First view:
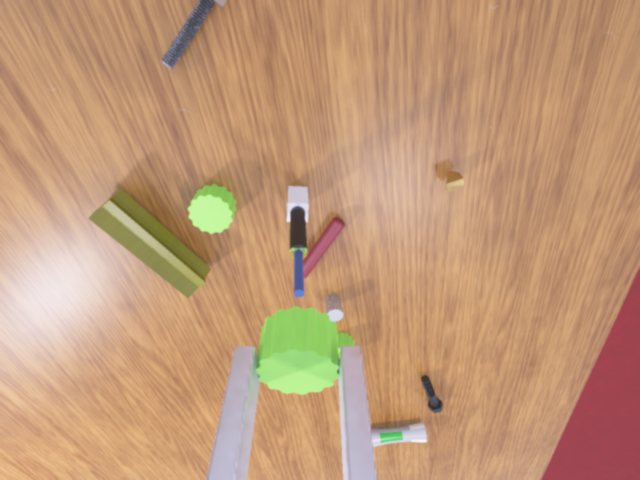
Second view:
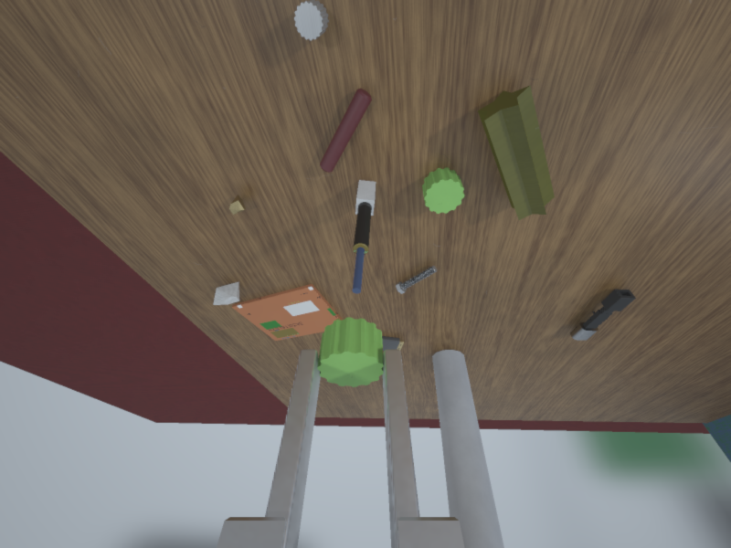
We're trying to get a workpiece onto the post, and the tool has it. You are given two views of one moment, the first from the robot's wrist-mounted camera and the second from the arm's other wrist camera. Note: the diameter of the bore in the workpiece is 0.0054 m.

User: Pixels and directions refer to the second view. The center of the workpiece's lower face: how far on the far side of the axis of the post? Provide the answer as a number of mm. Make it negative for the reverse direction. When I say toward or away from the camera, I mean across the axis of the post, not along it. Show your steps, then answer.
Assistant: The second view: leading end at (352, 337), post at (356, 290)
The first view: leading end at (299, 331), post at (299, 293)
Let g be the gap along the axis, d the offset away from the second view's camera, and s the offset to the right in the second view
s ≈ 0.2 mm
In the second view it looks 24.0 mm out along the axis: 0.78 g + 0.63 d = 24.0
In the first view it looks 15.3 mm out along the axis: 0.65 g - 0.76 d - 0.05 s = 15.3
Solving: g = 27.8 mm, d = 3.6 mm
=> 3.6
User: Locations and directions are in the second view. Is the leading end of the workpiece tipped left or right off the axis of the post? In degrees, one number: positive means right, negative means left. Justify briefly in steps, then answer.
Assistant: Leading end at (352, 337)
10 mm back along its center line: (351, 353)
If it were straight, that would be at (350, 355)
The difference has a component of 0.9 px right
At about 2.03 px/mm, that's 0.9 / 2.03 = 0.4 mm
Its rear end leans asin(0.4 / 10) = 2° that way, so its leading end points left
=> -2
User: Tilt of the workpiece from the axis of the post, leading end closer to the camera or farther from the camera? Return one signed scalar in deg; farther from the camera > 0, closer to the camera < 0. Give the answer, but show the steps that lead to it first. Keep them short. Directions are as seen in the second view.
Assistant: If it were straight, the workpiece would be seen about 61° from end-on
It's seen about 54° from end-on
Its rear end leans 61 - 54 = 7° closer to the camera, so its leading end points farther from the camera
=> 7
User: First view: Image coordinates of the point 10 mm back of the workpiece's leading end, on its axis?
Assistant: (298, 352)
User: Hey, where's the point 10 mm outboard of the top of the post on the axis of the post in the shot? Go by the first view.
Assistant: (299, 307)
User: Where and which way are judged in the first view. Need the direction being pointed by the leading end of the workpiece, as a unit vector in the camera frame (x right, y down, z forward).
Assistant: [0.00, -0.65, 0.76]
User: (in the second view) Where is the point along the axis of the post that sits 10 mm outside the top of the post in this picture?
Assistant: (355, 304)
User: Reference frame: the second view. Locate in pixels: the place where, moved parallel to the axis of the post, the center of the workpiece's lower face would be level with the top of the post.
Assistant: (356, 294)
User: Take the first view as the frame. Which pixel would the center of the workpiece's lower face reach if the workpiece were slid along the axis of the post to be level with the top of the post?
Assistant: (299, 287)
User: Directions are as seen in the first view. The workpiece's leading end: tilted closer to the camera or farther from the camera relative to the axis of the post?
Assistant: Closer
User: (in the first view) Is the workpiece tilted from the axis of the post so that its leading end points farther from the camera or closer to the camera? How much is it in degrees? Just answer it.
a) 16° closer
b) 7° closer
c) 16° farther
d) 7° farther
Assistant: b
